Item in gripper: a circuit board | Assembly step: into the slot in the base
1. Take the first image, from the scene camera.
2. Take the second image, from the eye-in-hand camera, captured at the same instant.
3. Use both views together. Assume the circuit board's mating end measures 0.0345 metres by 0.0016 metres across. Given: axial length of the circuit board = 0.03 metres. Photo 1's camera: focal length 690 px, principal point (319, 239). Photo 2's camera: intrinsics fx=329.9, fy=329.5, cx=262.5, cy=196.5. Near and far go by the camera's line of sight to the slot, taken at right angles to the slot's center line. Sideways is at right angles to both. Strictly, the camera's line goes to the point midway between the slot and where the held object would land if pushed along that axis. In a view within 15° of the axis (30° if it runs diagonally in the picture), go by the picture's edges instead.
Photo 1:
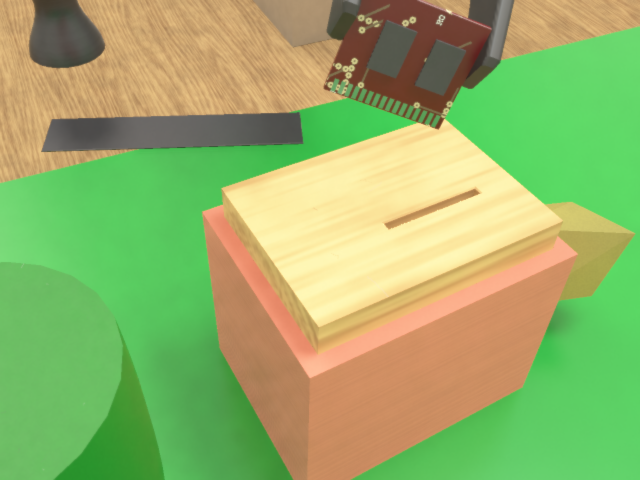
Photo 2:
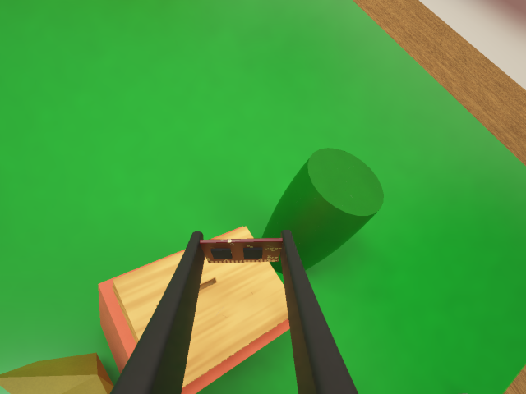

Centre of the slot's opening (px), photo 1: (433, 207)
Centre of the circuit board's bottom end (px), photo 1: (381, 108)
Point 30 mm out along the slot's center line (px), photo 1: (448, 129)
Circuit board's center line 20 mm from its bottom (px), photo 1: (413, 42)
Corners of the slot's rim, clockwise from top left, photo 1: (383, 222), (475, 187), (480, 192), (389, 228)
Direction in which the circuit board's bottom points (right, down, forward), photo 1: [-0.36, 0.76, 0.54]
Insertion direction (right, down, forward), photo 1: [-0.02, 0.71, 0.71]
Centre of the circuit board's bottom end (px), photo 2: (243, 261)
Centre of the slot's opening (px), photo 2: (188, 292)
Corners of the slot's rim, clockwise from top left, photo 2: (156, 305), (214, 277), (217, 281), (159, 310)
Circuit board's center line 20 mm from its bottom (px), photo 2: (242, 248)
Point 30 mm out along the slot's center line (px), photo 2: (199, 270)
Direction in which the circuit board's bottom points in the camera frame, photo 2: [-0.02, 0.45, 0.89]
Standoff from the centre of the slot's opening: 39 mm
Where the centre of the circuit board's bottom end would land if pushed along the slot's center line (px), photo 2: (223, 289)
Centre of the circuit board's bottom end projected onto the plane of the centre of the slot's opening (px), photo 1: (370, 212)
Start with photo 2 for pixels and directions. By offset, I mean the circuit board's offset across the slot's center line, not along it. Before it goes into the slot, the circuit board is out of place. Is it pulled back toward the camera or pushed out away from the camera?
Pushed out
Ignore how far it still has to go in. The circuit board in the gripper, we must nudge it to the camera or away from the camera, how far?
To the camera, 12 mm.
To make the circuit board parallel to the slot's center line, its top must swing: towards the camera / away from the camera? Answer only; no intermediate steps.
Away
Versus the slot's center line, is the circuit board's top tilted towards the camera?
Yes
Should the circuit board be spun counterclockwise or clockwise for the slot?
Counterclockwise
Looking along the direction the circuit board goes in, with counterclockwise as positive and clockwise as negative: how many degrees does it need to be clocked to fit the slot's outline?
31°
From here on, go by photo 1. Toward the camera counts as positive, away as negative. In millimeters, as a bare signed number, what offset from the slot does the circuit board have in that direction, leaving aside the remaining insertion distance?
7
